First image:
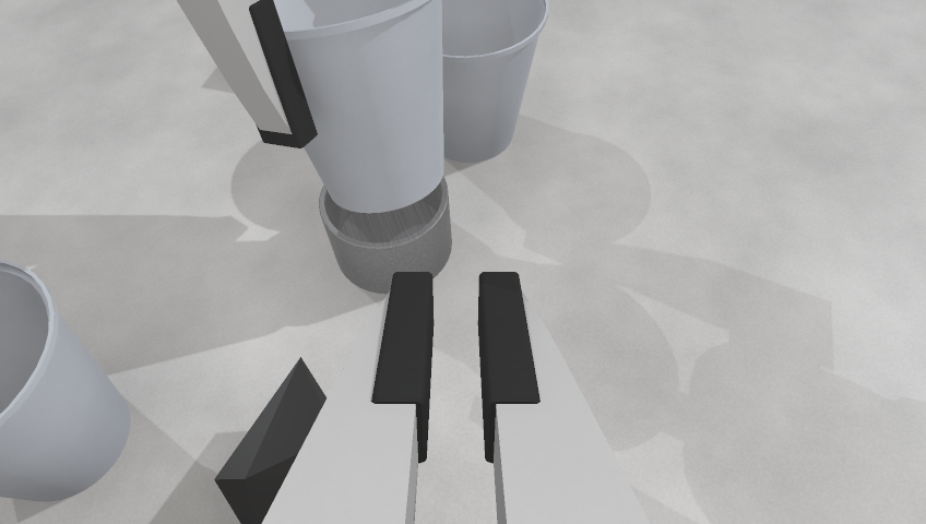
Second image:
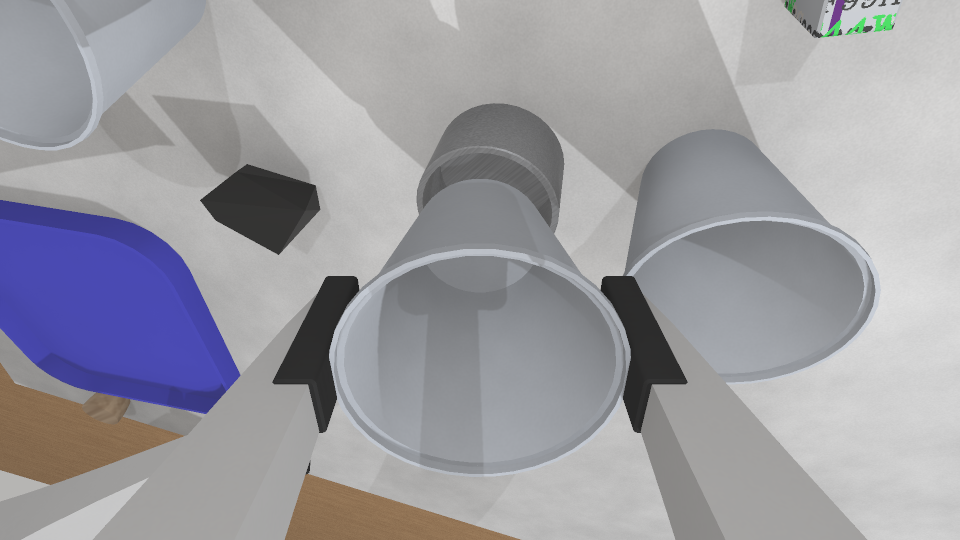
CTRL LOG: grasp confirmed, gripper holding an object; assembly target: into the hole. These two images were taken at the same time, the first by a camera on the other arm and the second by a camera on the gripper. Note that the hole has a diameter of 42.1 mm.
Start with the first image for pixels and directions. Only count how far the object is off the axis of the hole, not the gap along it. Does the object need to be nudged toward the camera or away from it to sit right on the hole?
Away from it

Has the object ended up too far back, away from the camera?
No

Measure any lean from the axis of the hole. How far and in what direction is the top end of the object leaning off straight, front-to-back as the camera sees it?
15° away from the camera

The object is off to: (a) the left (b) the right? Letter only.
b

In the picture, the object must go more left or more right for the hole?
More left

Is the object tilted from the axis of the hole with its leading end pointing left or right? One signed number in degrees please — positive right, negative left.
3

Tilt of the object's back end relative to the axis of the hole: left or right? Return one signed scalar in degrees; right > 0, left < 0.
-3
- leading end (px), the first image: (386, 177)
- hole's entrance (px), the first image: (383, 195)
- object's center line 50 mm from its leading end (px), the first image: (348, 31)
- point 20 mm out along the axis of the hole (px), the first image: (374, 155)
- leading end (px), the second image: (480, 239)
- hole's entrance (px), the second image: (486, 212)
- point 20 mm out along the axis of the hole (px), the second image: (474, 251)
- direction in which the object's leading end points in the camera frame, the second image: [0.00, -0.51, 0.86]
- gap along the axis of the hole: 1.06 cm
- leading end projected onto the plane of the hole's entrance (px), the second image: (485, 219)
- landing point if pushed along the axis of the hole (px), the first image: (390, 198)

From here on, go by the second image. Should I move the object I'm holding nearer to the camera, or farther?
I should move it nearer.
